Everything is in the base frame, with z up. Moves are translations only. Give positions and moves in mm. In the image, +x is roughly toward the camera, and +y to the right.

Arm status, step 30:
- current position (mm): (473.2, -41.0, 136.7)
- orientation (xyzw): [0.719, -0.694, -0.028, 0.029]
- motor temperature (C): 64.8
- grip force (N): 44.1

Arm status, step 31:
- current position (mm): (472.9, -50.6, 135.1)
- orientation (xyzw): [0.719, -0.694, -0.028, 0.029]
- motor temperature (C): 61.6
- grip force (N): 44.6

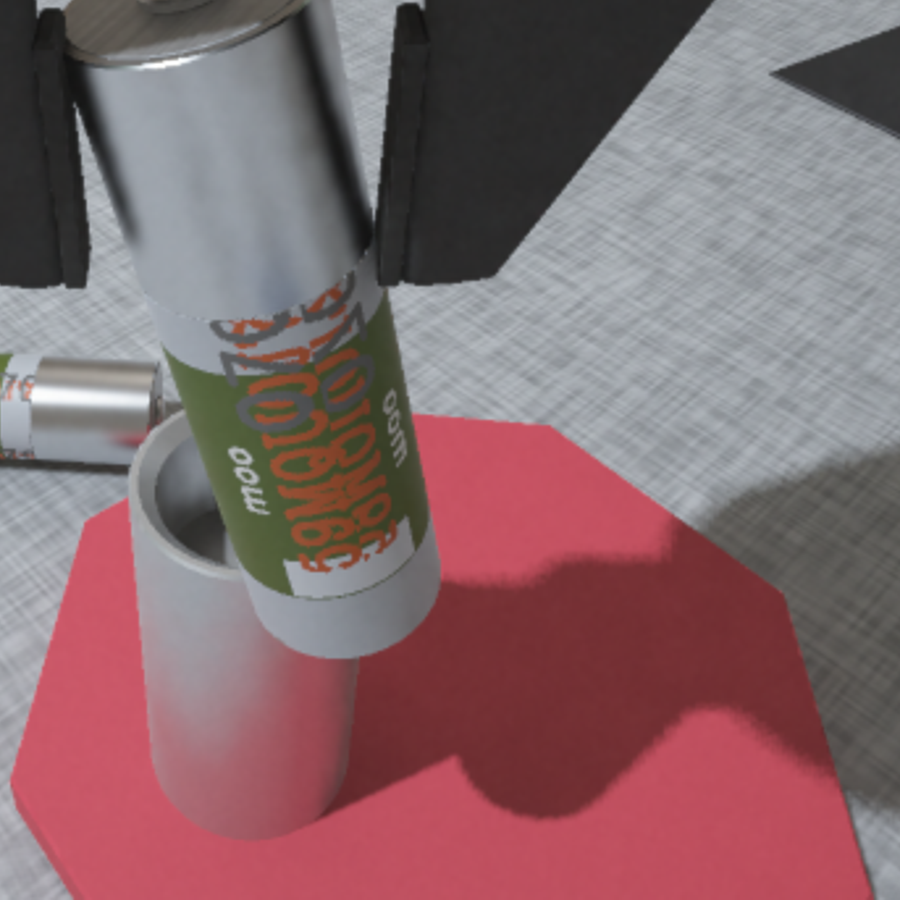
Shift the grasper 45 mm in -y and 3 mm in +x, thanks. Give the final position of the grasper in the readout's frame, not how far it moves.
(475.9, -95.6, 135.1)

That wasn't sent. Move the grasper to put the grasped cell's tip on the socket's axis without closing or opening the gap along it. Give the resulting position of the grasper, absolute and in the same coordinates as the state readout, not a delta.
(456.9, -61.1, 135.1)

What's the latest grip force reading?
44.6 N

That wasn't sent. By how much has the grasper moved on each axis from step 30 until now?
(-0.3, -9.6, -1.6)
